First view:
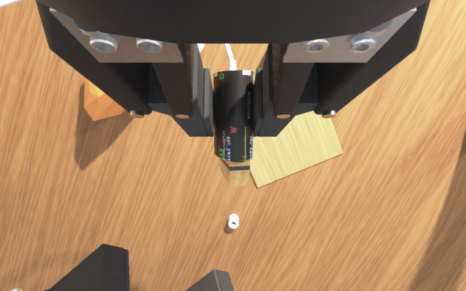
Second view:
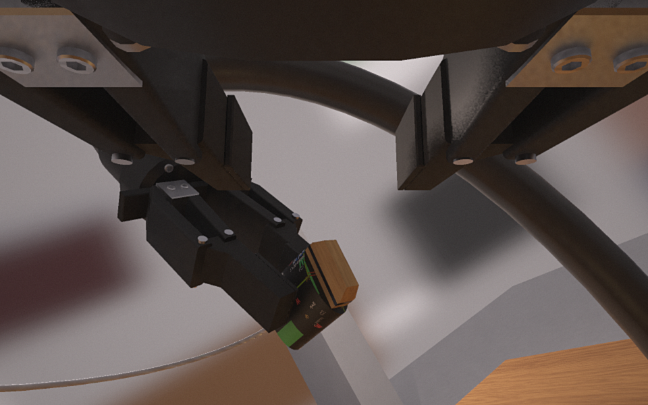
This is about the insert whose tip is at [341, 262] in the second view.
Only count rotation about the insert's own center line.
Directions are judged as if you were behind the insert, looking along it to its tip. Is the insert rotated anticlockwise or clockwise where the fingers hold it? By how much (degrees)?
anticlockwise, 12°

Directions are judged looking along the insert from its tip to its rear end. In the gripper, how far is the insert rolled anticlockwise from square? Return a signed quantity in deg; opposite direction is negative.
-12

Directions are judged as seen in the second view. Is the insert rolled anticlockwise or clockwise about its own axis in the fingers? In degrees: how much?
clockwise, 12°
